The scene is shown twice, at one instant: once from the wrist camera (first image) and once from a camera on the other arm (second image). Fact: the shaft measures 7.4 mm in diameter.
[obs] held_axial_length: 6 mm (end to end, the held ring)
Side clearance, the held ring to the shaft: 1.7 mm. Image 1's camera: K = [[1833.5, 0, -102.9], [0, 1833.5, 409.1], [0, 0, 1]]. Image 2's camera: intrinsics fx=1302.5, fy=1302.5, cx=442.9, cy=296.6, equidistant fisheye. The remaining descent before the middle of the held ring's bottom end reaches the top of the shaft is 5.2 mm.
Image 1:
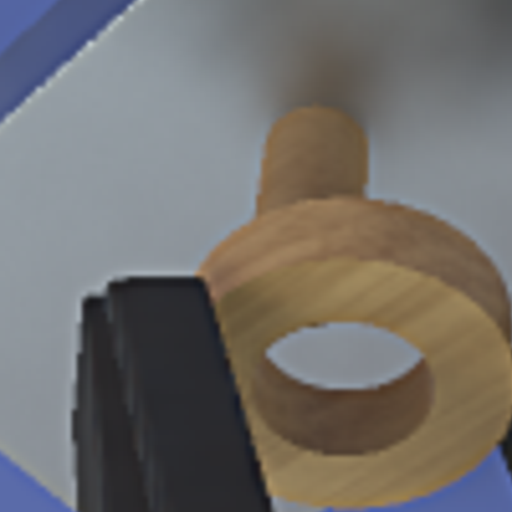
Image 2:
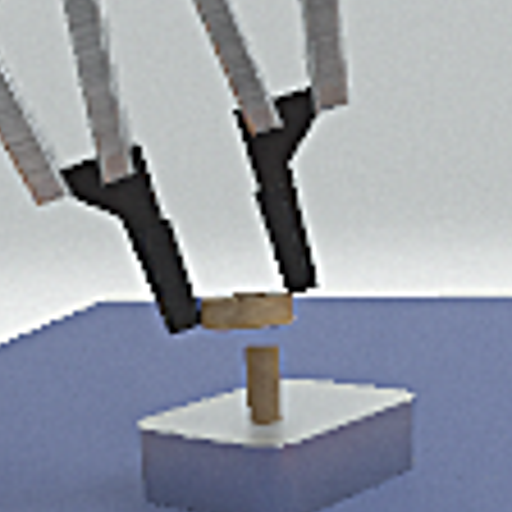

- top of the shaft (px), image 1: [302, 282]
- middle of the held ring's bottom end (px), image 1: [344, 325]
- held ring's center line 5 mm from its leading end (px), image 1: [342, 378]
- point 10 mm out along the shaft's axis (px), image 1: [293, 375]
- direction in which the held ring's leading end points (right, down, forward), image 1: [0.20, -0.67, 0.71]
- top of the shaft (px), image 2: [261, 347]
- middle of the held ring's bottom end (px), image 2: [248, 324]
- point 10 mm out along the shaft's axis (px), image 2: [259, 301]
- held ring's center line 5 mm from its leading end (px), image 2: [246, 301]
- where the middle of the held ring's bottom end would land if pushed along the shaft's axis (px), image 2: [249, 348]
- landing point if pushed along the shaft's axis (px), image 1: [347, 277]
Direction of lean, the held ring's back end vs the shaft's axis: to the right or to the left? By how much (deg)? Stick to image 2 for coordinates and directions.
2° left
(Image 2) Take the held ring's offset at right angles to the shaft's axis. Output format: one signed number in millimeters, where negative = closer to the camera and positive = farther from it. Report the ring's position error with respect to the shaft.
-1
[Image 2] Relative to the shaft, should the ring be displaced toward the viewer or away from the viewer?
Away from the viewer
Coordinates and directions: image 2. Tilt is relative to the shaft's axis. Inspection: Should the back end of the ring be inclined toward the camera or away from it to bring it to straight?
The back end should be inclined 4° toward the camera.
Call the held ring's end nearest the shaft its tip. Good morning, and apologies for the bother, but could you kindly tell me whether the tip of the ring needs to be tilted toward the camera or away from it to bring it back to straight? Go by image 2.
Away
